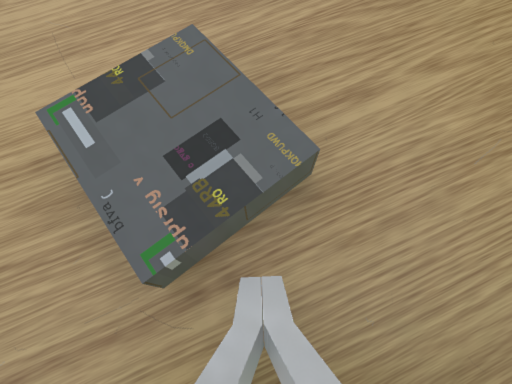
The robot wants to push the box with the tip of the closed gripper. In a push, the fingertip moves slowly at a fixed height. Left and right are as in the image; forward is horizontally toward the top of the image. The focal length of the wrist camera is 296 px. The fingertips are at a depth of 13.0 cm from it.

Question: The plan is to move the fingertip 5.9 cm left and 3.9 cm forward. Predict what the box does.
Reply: It slides, and turns clockwise by about 30° (seen from above).

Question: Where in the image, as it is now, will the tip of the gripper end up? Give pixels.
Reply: (141, 204)

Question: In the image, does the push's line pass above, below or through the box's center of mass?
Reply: Below it
